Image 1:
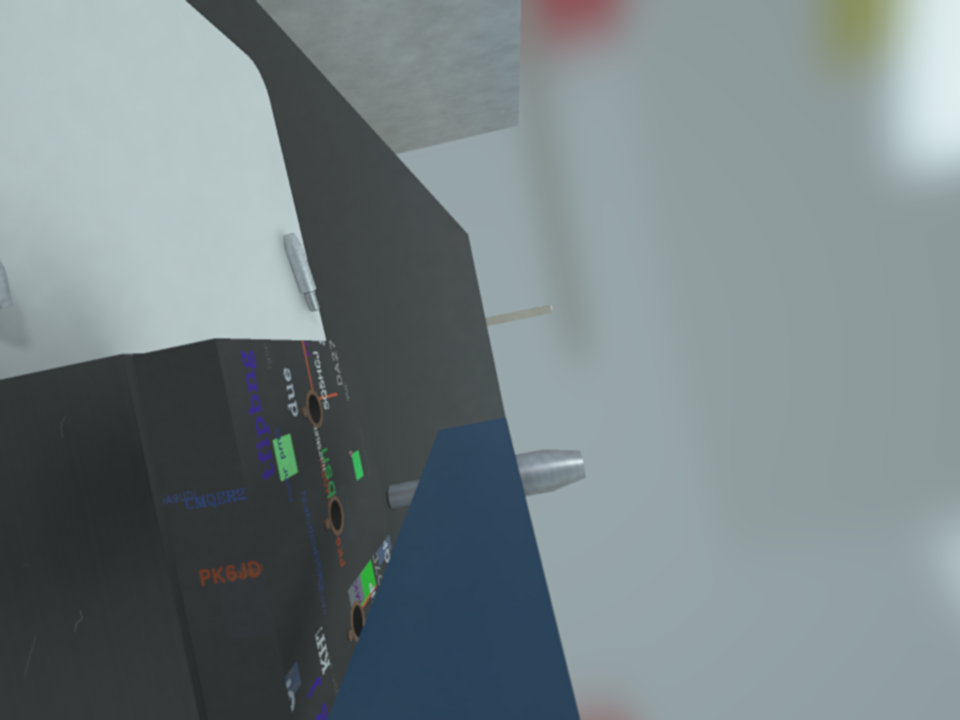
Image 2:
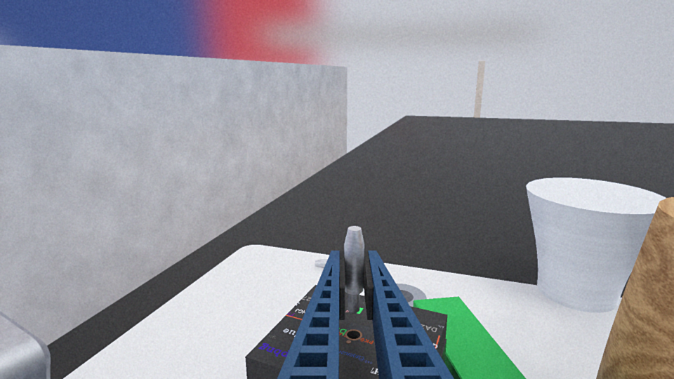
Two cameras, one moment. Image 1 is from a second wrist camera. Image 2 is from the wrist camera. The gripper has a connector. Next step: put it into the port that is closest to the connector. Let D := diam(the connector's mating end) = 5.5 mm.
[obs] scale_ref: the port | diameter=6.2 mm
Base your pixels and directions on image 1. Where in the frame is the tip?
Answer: [388, 499]
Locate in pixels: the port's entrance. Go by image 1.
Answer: [336, 515]
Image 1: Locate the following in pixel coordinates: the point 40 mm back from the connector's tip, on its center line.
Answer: [580, 464]
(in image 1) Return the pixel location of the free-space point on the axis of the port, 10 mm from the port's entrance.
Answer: [383, 506]
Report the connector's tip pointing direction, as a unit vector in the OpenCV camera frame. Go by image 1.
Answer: [-0.98, 0.19, 0.09]
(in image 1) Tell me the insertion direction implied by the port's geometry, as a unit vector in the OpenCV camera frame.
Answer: [-0.98, 0.19, 0.09]
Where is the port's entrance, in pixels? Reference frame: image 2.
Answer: [353, 334]
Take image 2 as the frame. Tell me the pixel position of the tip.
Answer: [353, 311]
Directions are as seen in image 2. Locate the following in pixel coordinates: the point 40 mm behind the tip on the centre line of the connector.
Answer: [354, 229]
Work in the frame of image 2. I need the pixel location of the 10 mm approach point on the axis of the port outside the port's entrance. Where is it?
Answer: [353, 315]
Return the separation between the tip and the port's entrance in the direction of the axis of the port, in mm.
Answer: 10.8 mm
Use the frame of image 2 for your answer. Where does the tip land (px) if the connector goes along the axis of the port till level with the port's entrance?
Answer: [353, 331]
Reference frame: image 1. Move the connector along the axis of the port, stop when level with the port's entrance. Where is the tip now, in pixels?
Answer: [338, 507]
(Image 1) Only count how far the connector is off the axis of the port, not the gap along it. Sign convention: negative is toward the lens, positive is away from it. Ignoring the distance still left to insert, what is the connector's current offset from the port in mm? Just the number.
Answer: 1.9
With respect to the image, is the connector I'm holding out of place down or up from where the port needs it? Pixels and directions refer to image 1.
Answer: up
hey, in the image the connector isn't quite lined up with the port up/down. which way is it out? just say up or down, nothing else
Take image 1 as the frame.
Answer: up
